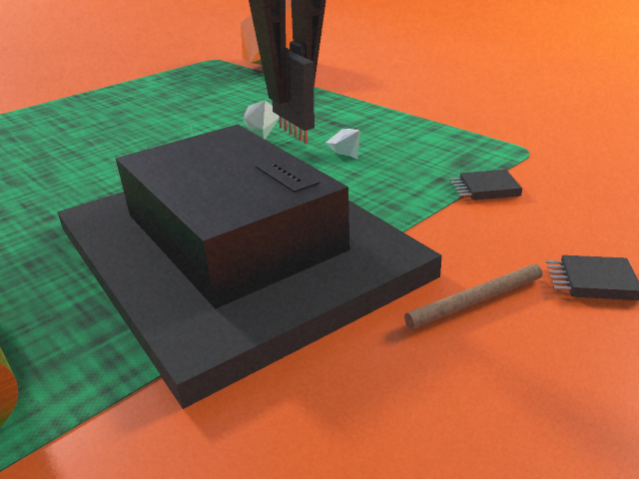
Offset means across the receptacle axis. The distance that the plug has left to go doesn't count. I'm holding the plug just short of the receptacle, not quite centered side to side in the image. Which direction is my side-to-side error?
Rightward.
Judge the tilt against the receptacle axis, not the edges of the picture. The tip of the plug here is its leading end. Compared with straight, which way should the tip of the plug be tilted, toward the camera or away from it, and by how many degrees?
Toward the camera, 3°
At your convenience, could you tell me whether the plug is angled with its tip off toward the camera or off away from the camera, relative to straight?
Away
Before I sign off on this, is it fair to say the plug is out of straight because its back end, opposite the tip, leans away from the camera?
No
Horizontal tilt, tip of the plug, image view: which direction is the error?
Left
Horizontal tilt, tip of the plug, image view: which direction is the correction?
Right
